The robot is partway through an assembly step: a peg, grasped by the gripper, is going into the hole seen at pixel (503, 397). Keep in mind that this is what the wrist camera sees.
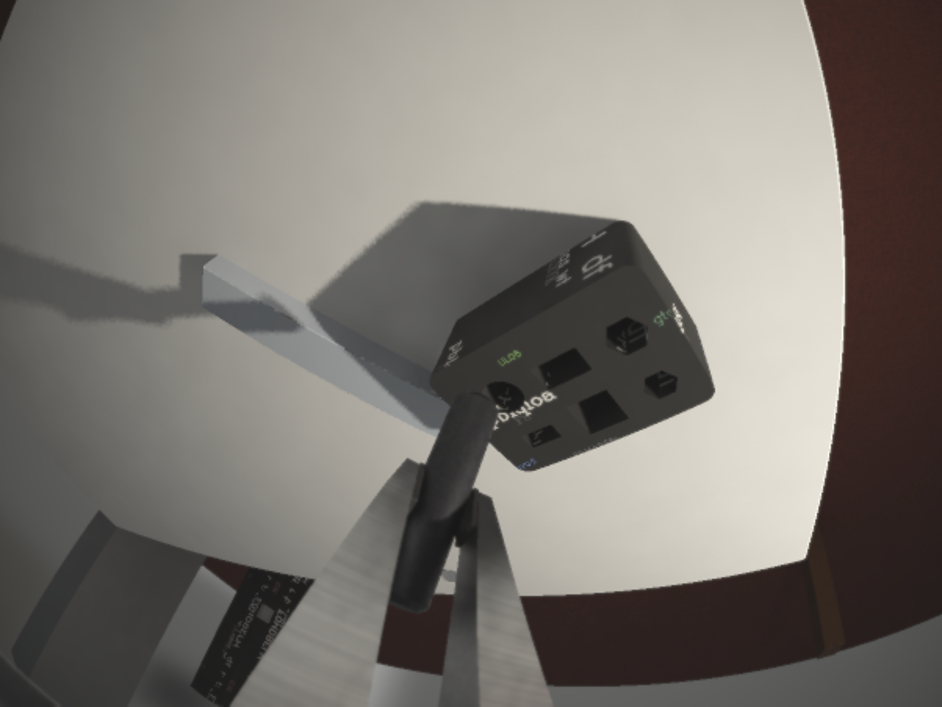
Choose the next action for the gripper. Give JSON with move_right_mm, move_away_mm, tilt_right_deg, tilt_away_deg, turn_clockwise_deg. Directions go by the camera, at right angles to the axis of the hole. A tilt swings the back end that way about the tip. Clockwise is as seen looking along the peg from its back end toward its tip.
{"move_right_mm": 8.2, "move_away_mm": 13.1, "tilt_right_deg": 4, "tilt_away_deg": -11, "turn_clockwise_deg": 0}

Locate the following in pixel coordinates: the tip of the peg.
(477, 403)

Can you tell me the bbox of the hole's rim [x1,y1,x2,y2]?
[482, 381, 524, 413]

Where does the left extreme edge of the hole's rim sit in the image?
(482, 391)

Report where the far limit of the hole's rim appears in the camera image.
(498, 412)

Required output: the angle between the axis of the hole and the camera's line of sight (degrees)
44

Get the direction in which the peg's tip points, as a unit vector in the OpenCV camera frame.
[0.27, -0.67, 0.69]

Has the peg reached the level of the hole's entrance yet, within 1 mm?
No

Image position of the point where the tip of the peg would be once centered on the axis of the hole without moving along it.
(493, 434)

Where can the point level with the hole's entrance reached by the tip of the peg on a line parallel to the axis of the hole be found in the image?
(488, 366)

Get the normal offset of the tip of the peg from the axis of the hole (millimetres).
15
